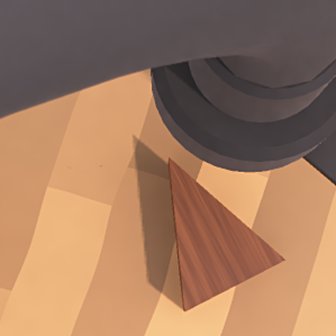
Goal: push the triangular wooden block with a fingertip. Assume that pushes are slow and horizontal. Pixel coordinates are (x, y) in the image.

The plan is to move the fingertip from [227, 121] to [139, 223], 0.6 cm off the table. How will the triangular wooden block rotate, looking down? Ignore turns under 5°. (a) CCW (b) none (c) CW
a
